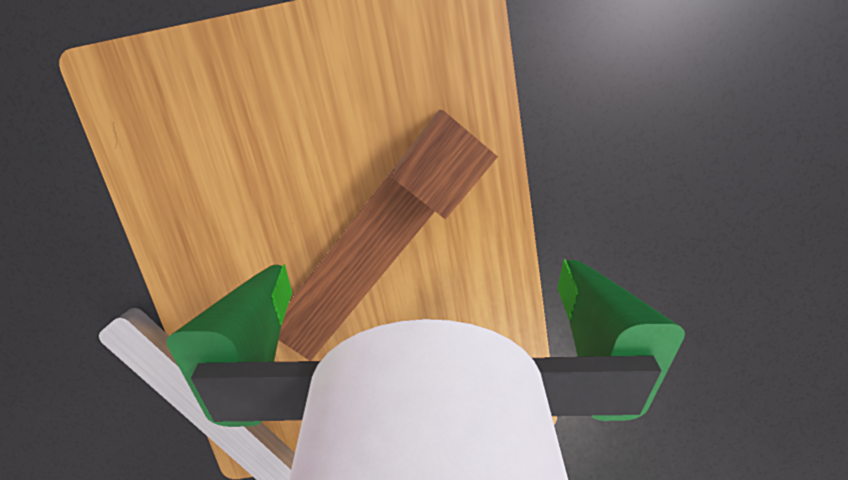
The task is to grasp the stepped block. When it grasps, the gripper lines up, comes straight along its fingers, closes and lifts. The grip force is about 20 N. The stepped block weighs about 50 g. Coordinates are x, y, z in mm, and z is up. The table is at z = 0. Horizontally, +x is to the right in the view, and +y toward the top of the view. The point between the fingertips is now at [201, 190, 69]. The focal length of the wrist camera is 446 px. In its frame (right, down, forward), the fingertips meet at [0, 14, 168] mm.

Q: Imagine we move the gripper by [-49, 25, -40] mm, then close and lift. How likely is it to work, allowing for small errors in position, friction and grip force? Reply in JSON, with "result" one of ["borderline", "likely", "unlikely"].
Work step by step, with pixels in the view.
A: Open fingertips: [200, 193] and [429, 189]
Their height above the table: 29 mm
Way in: a finger hits the stepped block at [439, 214].
Answer: {"result": "unlikely"}

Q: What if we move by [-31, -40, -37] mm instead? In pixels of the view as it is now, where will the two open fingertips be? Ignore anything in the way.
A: [253, 328] and [466, 324]

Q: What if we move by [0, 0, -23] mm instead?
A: [304, 258] and [544, 254]

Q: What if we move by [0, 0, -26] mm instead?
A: [306, 257] and [542, 253]

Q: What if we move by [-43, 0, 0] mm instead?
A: [173, 278] and [445, 274]
